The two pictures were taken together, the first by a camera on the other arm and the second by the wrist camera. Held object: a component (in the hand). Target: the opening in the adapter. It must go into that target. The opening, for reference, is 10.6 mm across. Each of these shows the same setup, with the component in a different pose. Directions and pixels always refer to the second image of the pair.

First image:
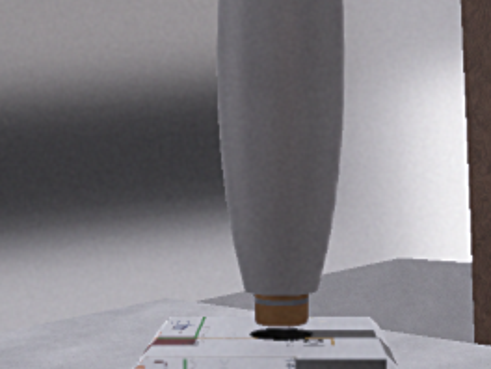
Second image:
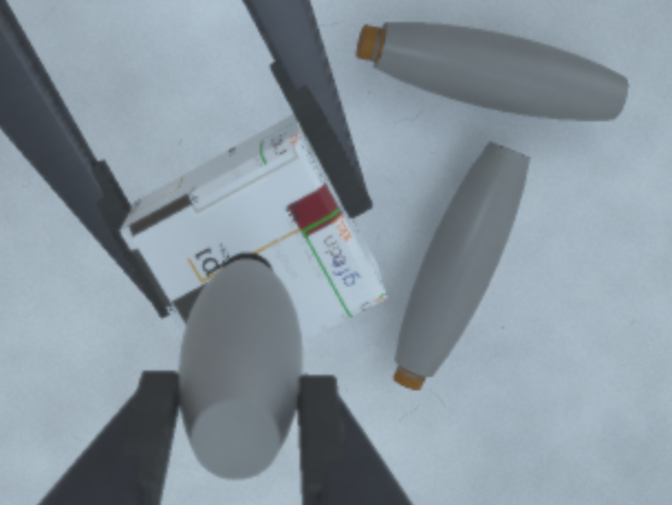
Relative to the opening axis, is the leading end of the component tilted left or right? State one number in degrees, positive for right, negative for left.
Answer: 0.0

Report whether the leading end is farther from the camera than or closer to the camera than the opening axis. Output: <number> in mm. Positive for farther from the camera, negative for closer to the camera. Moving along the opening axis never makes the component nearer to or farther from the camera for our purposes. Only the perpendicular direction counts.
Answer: 0.0
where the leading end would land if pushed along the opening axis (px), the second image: (247, 278)
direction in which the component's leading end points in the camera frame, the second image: [0.03, -0.35, 0.94]

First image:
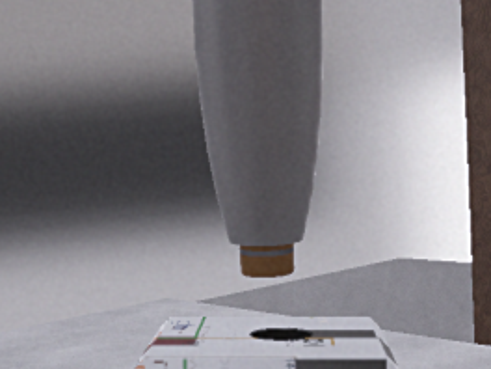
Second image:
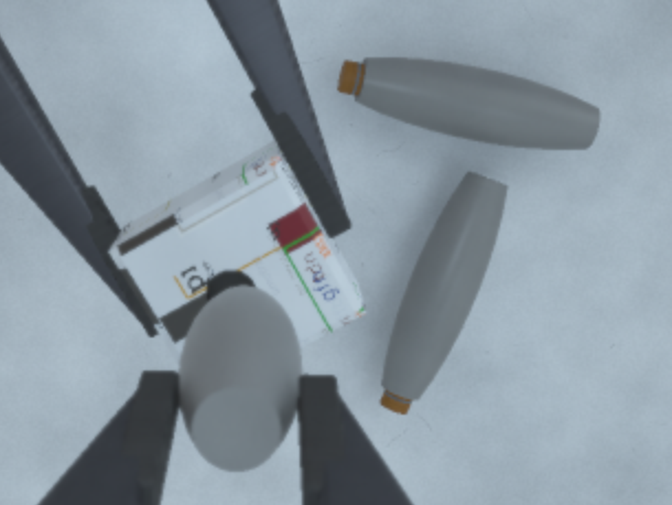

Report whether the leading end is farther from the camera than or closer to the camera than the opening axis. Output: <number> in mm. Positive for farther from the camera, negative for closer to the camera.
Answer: 0.4
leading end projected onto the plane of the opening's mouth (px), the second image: (246, 298)
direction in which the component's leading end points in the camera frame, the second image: [0.02, -0.25, 0.97]

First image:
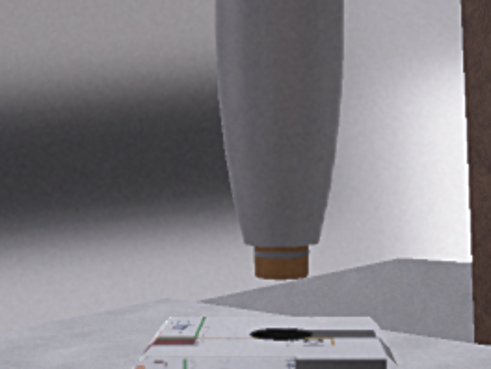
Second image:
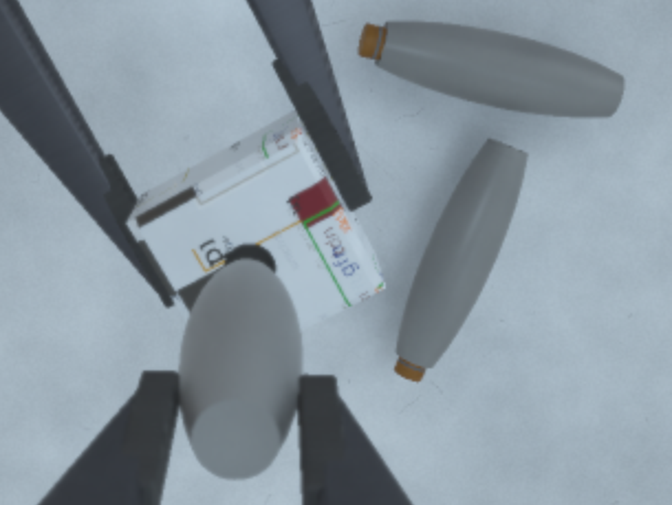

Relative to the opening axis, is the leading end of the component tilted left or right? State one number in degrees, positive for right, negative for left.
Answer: -0.4

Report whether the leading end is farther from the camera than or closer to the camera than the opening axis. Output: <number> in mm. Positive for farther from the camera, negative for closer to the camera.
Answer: -0.3
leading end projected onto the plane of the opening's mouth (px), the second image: (248, 267)
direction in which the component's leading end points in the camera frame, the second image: [0.03, -0.35, 0.94]
